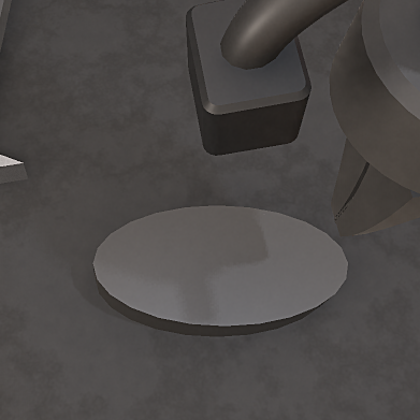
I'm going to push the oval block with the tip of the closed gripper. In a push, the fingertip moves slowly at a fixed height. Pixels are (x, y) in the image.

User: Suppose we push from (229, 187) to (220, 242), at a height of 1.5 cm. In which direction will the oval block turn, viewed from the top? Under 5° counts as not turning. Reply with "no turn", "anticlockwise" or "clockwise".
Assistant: no turn
